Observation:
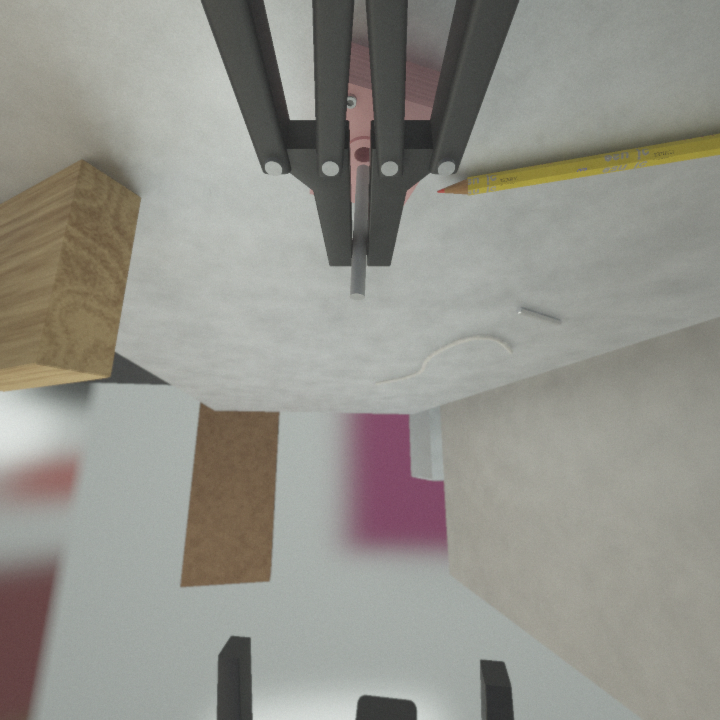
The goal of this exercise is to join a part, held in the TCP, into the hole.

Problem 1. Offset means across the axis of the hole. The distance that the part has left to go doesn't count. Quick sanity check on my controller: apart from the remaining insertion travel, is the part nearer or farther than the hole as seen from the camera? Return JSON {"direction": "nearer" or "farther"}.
{"direction": "farther"}

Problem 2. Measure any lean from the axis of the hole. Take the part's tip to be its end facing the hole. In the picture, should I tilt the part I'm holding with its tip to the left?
Yes
